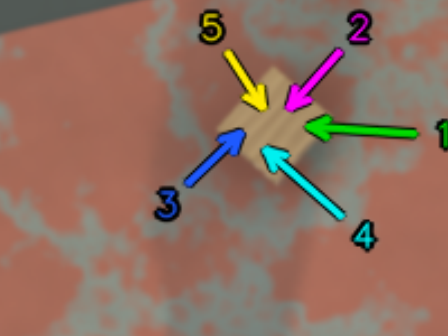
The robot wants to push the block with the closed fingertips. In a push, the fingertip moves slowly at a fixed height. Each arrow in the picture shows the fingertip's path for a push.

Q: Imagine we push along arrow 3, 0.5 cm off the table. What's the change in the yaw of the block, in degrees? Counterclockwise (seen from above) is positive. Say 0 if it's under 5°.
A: -27
